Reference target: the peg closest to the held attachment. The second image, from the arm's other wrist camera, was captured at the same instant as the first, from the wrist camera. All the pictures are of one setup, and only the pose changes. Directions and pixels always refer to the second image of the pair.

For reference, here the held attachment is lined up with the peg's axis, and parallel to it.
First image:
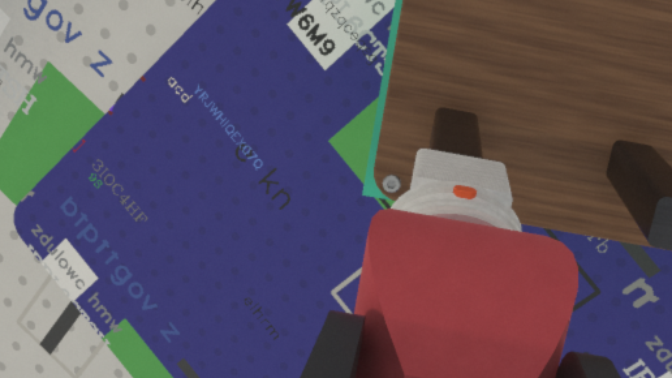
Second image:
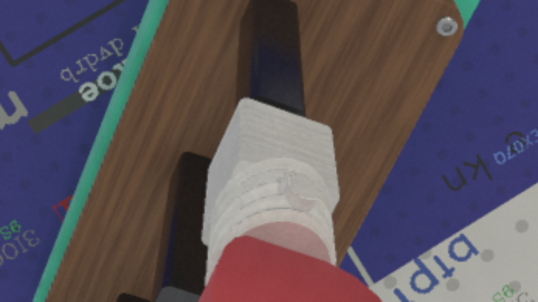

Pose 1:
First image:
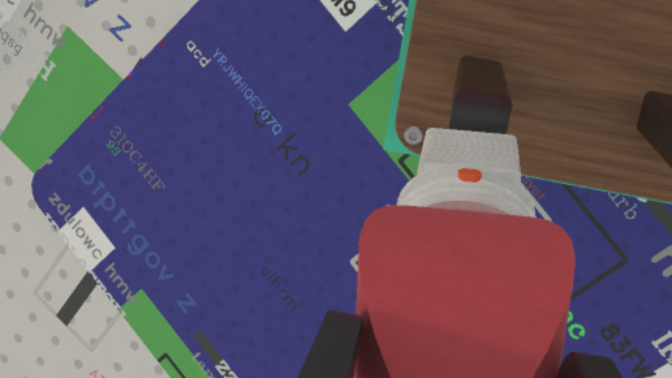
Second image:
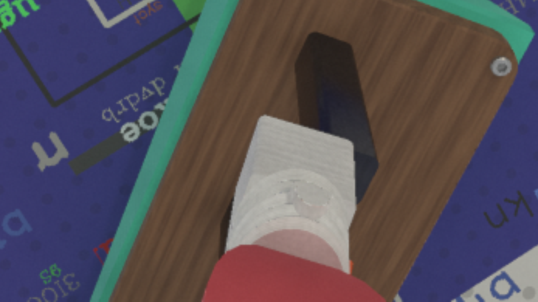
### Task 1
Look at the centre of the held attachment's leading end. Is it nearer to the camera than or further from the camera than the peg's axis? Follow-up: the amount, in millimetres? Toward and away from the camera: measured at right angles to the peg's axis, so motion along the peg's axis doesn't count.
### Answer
Nearer, 5.2 mm
